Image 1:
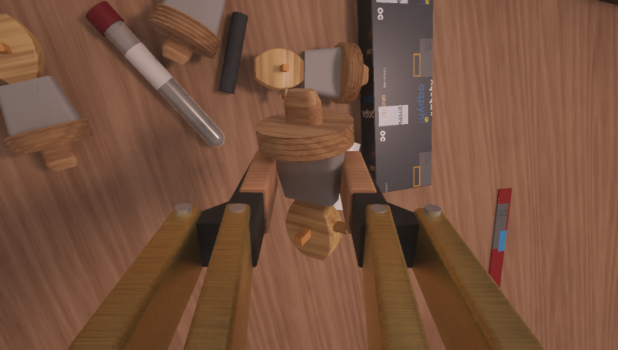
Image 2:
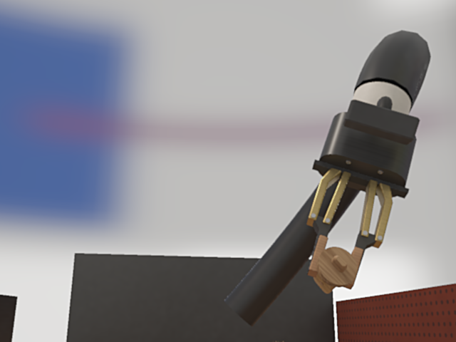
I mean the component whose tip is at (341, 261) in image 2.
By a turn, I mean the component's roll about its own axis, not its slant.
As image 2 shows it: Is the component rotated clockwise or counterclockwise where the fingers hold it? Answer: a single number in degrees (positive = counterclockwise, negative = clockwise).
-31.0

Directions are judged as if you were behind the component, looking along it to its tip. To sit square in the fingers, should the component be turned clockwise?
yes

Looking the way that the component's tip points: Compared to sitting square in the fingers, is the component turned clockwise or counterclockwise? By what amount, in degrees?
counterclockwise, 31.0 degrees
